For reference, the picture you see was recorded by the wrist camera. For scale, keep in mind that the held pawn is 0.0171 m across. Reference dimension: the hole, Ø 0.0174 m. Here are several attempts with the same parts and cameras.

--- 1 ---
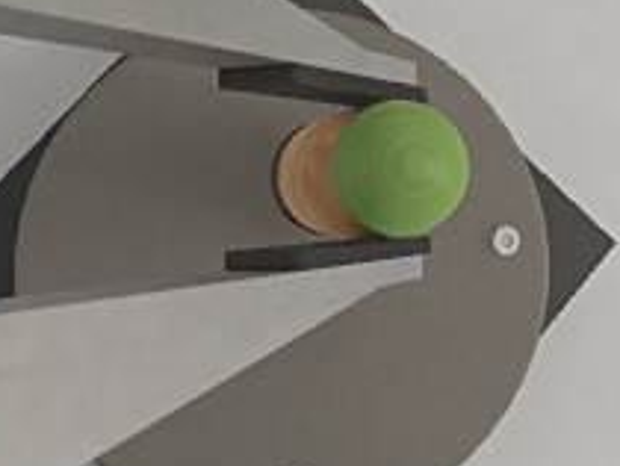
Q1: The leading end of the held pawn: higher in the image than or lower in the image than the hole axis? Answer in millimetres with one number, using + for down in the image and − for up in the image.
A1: 0.0
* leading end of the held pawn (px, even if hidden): (336, 176)
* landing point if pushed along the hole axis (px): (327, 178)

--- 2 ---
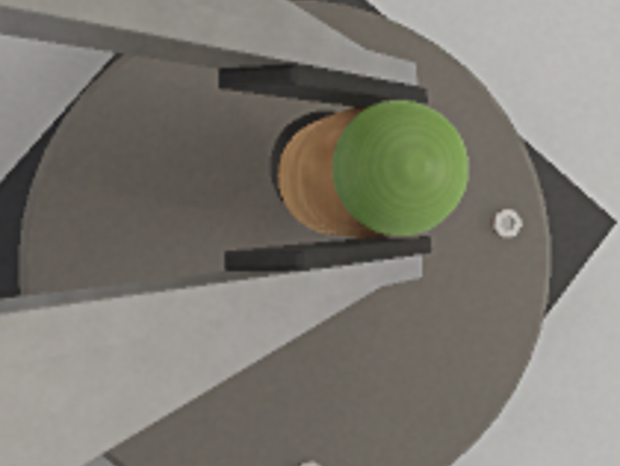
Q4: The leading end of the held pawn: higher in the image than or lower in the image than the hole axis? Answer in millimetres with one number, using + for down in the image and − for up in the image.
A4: 1.7
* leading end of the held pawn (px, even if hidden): (336, 176)
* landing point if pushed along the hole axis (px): (326, 178)

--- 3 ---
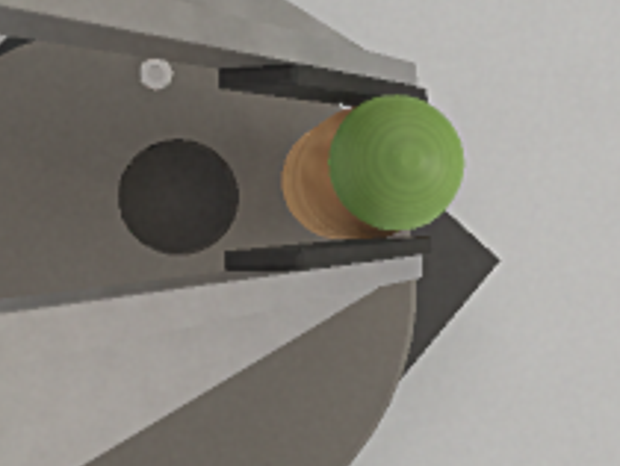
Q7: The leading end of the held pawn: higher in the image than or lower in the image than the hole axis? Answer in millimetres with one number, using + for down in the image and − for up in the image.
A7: -2.3
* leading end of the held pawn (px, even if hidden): (340, 181)
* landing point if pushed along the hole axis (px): (329, 182)

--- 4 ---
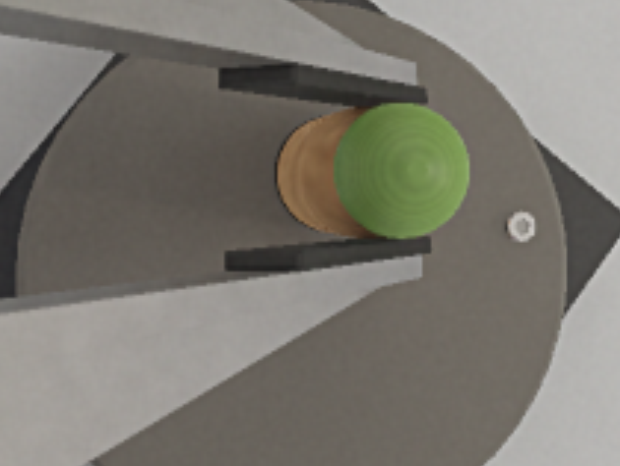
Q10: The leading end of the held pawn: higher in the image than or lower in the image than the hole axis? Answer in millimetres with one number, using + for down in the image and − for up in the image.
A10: 0.1
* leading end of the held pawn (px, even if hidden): (335, 174)
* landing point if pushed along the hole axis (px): (333, 174)

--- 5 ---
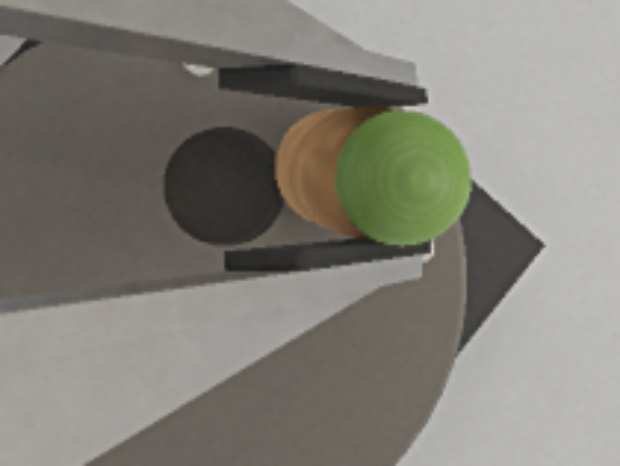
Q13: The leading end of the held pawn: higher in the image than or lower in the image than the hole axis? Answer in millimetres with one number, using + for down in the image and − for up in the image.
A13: -2.8
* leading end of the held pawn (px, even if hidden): (333, 167)
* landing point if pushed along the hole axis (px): (330, 168)

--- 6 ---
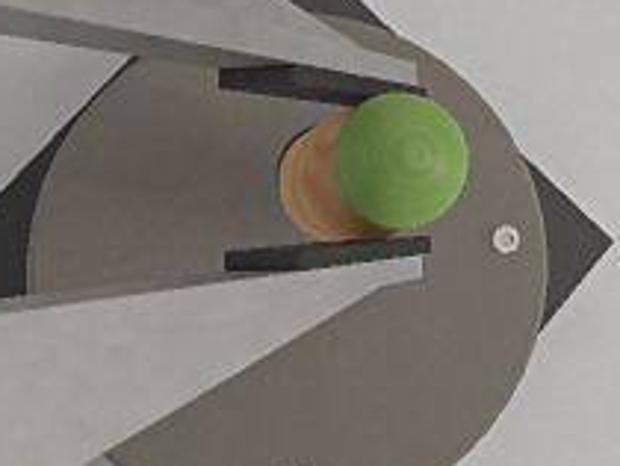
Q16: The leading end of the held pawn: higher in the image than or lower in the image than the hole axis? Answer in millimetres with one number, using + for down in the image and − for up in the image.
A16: 1.1
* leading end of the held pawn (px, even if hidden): (337, 183)
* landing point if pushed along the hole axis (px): (323, 185)
